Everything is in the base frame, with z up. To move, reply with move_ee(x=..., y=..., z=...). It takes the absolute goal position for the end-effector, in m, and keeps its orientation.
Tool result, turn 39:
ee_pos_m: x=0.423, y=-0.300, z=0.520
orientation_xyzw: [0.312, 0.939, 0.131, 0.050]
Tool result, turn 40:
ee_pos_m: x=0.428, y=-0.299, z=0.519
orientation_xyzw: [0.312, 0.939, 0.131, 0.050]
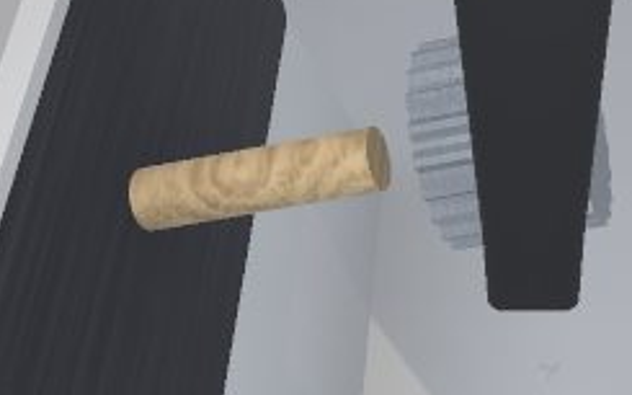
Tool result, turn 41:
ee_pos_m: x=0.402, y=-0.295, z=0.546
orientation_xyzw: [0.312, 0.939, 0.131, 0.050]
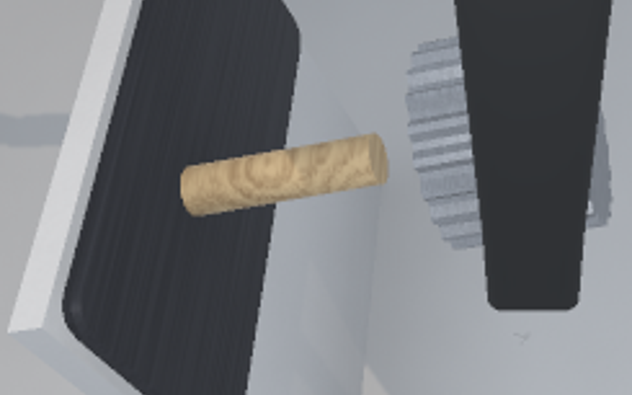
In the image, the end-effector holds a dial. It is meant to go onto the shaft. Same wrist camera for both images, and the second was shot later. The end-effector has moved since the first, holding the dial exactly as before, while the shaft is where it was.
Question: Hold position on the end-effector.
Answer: move_ee(x=0.402, y=-0.295, z=0.546)
